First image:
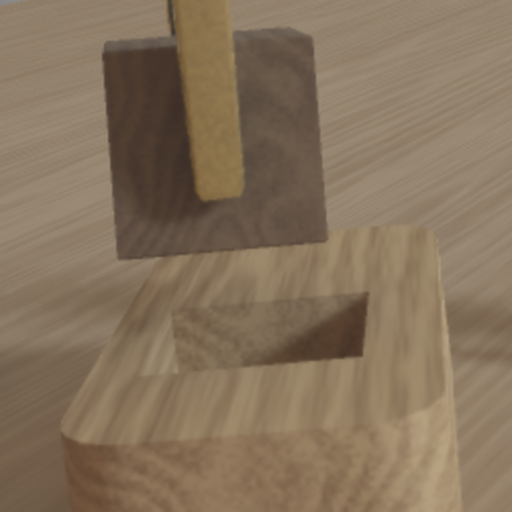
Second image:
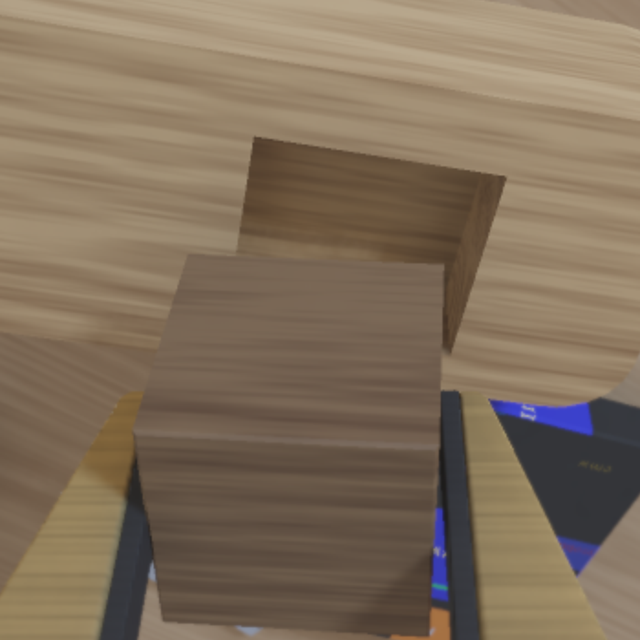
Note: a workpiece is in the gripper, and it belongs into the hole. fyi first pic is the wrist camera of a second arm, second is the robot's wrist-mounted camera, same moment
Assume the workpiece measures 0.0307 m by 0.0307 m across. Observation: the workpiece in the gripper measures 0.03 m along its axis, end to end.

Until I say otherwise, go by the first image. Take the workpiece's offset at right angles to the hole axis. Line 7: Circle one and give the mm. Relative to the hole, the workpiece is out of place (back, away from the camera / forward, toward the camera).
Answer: Back, away from the camera, 5 mm
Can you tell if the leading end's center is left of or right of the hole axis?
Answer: left
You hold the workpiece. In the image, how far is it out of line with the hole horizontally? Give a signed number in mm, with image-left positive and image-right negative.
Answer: +5 mm
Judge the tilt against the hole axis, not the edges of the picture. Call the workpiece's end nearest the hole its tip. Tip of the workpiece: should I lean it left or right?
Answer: Right.
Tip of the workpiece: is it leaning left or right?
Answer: Left.
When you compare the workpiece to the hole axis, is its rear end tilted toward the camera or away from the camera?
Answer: away
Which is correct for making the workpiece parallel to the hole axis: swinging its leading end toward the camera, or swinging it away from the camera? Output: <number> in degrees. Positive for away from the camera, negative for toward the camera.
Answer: 3
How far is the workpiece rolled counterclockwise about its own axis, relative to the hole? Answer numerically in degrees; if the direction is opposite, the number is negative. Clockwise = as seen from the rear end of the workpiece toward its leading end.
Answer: 11
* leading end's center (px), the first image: (217, 234)
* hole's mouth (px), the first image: (259, 331)
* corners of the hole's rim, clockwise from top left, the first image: (170, 309), (369, 291), (362, 356), (136, 376)
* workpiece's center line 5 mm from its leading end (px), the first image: (214, 201)
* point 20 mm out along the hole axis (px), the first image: (243, 202)
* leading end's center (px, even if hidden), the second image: (318, 353)
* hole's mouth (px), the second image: (359, 254)
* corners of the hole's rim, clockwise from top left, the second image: (253, 136), (507, 176), (450, 356), (225, 324)
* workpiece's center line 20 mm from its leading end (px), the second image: (300, 471)
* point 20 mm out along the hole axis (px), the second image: (356, 359)
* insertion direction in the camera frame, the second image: [0.01, -0.62, 0.78]
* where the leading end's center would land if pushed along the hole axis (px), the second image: (322, 278)
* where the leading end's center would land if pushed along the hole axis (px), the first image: (228, 326)
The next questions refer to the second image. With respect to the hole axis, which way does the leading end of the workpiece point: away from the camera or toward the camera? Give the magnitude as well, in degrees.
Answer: away, 3 degrees
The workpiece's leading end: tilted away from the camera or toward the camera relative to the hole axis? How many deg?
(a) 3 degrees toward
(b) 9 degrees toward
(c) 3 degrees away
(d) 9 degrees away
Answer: c
